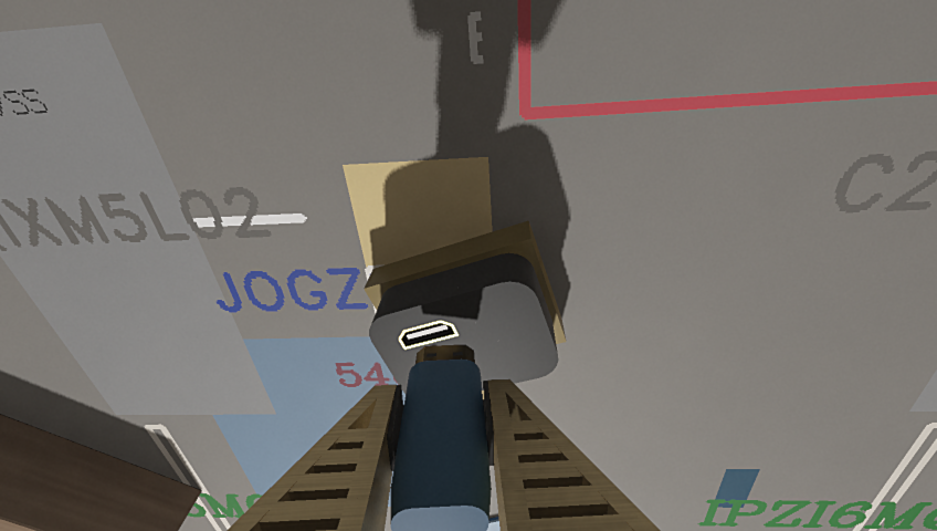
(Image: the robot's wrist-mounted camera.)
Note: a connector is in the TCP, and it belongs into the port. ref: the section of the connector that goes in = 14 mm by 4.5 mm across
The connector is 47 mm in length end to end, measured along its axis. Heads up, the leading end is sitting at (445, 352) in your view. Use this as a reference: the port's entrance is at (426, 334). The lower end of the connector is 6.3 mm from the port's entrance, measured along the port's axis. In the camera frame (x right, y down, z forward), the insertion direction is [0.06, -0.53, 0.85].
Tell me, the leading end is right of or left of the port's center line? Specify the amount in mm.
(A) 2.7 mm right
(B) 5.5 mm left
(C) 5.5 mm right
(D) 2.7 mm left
C

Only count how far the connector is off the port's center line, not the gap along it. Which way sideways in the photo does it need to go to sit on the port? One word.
left

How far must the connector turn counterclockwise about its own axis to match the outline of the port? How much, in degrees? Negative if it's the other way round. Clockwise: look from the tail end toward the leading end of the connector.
19

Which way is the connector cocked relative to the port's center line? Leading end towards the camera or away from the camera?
Away

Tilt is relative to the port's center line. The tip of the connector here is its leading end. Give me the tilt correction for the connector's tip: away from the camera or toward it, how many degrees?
Toward the camera, 11°

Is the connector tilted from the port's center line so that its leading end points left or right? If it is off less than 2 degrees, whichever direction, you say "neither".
Left
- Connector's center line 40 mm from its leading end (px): (441, 487)
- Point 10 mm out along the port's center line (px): (420, 361)
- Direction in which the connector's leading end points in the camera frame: [-0.03, -0.38, 0.93]
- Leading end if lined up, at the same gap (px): (422, 350)
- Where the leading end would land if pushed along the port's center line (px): (448, 335)
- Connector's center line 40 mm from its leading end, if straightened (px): (420, 514)
